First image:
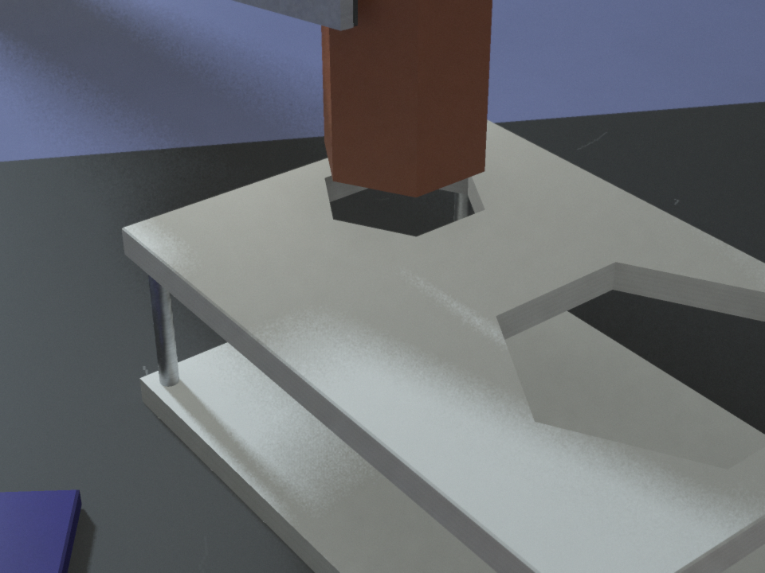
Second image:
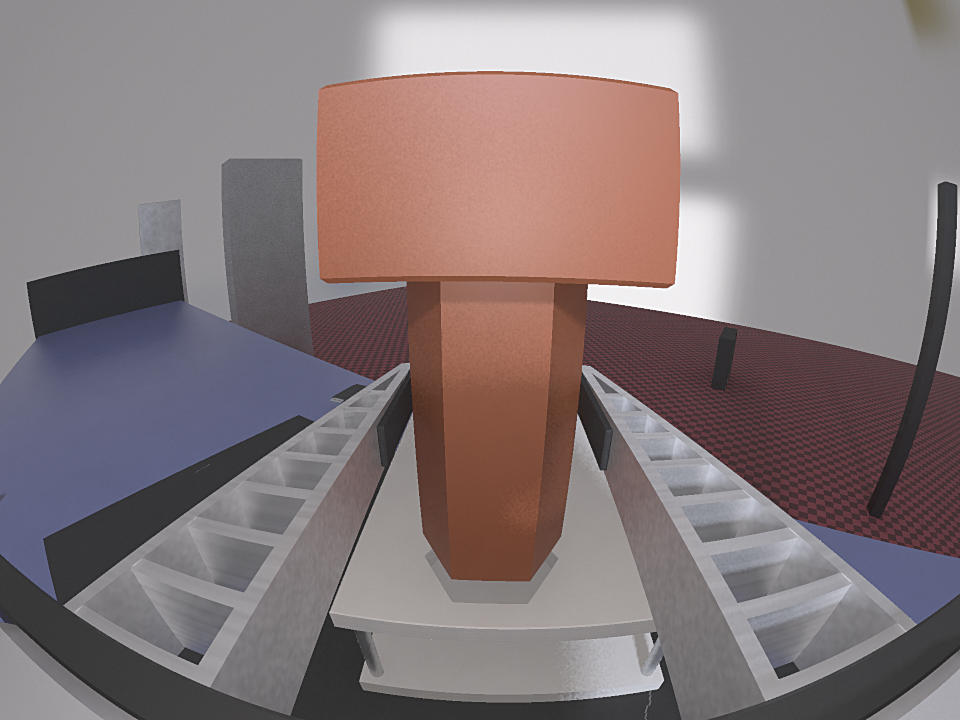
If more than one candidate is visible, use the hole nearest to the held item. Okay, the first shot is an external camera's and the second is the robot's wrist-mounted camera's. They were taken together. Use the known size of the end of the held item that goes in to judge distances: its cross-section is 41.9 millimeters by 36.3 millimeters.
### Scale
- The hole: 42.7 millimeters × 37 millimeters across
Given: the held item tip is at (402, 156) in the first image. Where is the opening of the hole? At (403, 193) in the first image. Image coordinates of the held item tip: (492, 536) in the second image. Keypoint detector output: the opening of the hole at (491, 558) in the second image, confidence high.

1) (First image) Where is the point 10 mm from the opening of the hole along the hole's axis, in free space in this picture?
(403, 157)
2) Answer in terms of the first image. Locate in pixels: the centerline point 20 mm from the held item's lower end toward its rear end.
(403, 80)
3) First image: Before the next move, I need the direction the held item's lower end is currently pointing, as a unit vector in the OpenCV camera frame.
[0.00, 0.84, 0.54]
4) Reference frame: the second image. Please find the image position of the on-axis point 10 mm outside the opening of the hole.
(491, 536)
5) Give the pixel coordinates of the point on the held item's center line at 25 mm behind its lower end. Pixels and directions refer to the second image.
(493, 468)
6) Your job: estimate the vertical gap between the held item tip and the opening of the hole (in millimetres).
10
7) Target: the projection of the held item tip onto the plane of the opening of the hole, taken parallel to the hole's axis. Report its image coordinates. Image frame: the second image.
(491, 559)
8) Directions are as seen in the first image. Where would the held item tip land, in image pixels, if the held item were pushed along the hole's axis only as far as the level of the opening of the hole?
(402, 193)
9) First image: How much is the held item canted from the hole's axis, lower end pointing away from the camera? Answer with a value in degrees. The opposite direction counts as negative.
0
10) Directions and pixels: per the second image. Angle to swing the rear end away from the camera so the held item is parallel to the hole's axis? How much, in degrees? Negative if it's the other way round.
0
